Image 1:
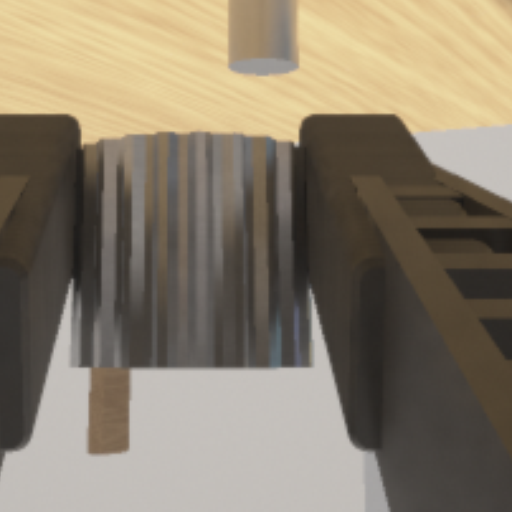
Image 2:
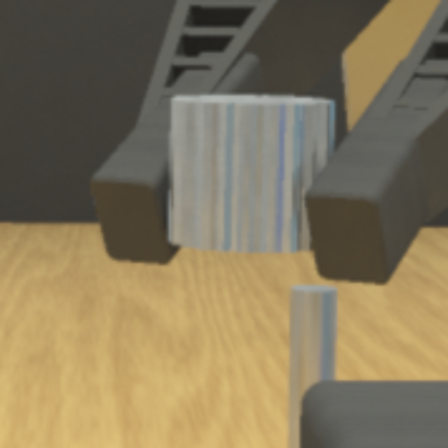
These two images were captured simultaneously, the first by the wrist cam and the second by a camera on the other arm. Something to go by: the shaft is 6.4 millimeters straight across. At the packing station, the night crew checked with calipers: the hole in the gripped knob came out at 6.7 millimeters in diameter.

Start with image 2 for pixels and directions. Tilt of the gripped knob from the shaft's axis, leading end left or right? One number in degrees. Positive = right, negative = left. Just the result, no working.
0
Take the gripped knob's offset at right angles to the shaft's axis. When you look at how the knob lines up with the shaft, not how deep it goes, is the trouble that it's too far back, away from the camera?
No
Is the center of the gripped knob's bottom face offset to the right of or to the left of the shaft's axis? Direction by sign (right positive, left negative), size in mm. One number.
-8.8
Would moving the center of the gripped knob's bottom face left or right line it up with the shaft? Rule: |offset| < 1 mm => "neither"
Right
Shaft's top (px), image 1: (263, 67)
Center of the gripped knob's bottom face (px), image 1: (191, 152)
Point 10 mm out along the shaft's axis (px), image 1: (264, 177)
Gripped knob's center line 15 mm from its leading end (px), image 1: (191, 316)
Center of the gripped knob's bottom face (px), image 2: (249, 242)
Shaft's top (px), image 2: (313, 288)
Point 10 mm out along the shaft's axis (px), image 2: (315, 215)
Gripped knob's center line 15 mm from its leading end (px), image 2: (252, 132)
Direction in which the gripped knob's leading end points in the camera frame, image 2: [-0.01, 1.00, 0.09]
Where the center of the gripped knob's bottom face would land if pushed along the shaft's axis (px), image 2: (248, 290)
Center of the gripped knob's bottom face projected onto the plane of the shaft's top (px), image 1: (192, 84)
